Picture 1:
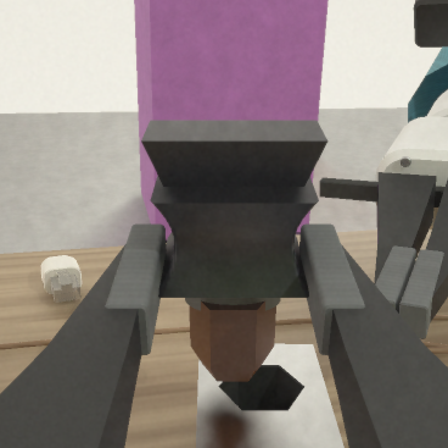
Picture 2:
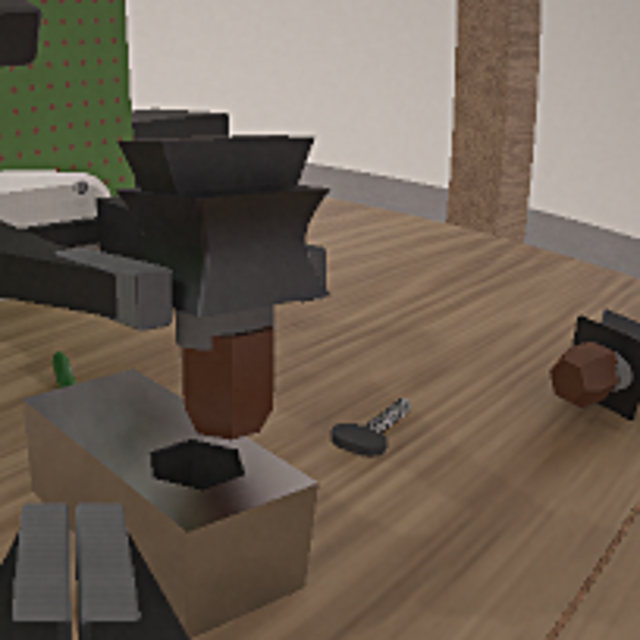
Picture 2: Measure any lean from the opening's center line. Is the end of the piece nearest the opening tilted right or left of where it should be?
right

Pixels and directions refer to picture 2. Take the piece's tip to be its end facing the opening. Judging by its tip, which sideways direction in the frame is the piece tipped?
Right

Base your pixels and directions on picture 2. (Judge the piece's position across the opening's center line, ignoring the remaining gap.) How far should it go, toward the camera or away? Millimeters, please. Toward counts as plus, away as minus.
+5.1 mm

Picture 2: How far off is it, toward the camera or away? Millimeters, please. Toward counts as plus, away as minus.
-5.1 mm

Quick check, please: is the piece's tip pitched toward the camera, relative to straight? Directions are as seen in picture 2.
Yes

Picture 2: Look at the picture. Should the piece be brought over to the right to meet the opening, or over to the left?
left

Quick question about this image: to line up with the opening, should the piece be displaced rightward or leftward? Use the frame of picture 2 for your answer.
It should be displaced leftward.
